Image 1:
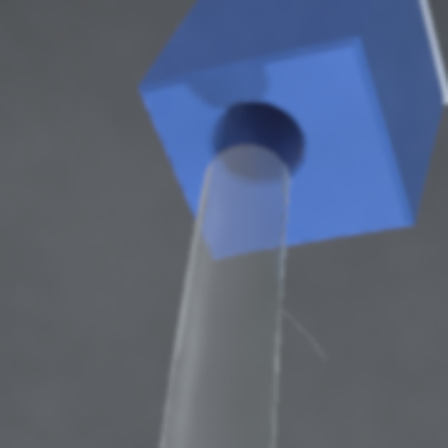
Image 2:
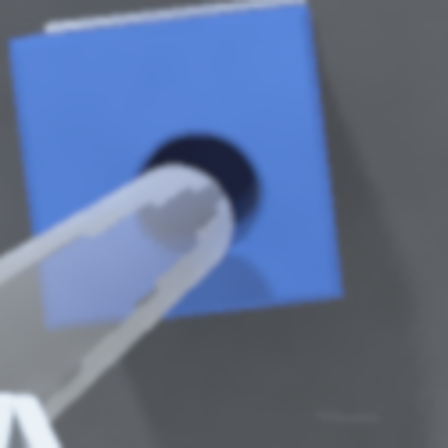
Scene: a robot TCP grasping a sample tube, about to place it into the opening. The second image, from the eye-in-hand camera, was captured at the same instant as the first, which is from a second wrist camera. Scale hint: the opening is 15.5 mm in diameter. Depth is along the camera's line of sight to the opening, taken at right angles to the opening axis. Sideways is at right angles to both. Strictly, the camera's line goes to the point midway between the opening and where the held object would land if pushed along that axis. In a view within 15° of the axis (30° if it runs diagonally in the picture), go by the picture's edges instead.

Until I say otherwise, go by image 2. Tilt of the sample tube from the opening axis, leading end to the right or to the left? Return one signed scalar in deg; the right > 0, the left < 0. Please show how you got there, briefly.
Leading end at [178, 221]
50 mm back along its center line: [46, 320]
If it were straight, that would be at [152, 307]
The difference has a component of 107.6 px to the left
At about 11.79 px/mm, that's 107.6 / 11.79 = 9.1 mm
Its back end leans asin(9.1 / 50) = 10° that way, so its leading end points to the right
=> +10
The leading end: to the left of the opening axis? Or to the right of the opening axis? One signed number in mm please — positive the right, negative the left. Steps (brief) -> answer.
Leading end at [178, 221], opening at [198, 196]
Gap along the axis ≈ 12.7 mm
Pushed straight in, it lands at [182, 206]
Its miss has a component of 15.5 px to the left
Scale that way ≈ 8.15 px/mm
Offset = 15.5 / 8.15 = 1.9 mm
=> -1.9
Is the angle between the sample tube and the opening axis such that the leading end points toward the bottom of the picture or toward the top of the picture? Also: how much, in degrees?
2° up
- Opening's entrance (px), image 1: [256, 143]
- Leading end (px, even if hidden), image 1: [247, 179]
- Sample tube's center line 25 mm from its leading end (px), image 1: [235, 271]
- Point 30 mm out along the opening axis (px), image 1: [208, 254]
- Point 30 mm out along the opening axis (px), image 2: [189, 234]
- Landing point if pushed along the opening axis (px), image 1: [266, 136]
